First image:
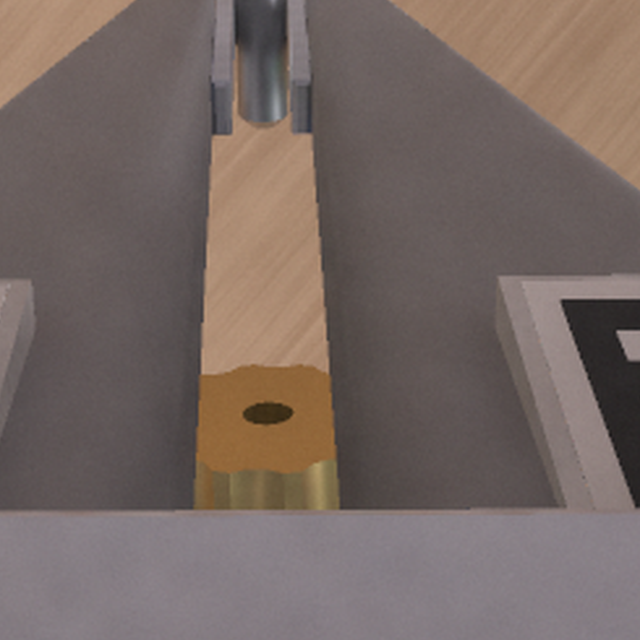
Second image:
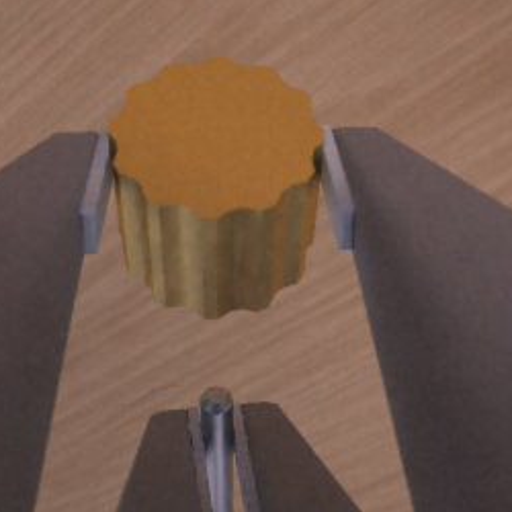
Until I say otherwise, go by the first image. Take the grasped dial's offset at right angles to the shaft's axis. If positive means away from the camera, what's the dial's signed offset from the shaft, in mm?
+1.1 mm
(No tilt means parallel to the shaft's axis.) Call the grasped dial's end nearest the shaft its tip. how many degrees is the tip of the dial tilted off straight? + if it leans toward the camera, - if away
-10°
